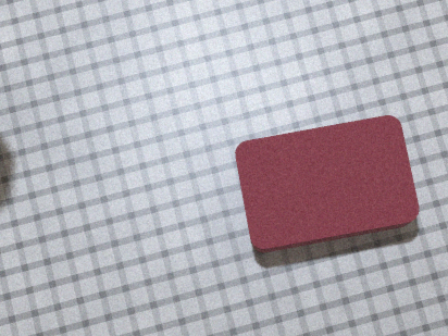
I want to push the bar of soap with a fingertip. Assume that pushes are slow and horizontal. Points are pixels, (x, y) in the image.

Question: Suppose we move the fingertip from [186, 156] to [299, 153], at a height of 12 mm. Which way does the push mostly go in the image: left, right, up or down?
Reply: right

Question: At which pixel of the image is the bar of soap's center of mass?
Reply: [325, 184]

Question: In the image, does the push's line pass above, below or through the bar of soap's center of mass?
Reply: Above it

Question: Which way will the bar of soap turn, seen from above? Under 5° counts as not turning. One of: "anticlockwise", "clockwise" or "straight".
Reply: clockwise
